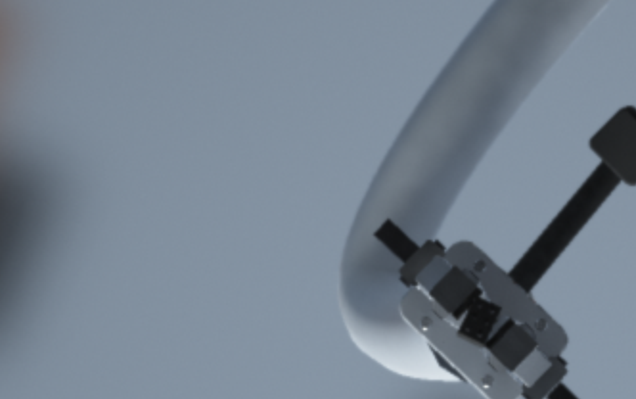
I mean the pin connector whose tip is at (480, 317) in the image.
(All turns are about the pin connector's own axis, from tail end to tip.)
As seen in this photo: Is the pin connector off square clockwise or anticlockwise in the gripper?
Anticlockwise
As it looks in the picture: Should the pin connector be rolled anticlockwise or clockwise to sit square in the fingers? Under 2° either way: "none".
Clockwise
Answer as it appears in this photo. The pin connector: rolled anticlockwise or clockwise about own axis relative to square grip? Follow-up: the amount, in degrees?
Anticlockwise, 17°
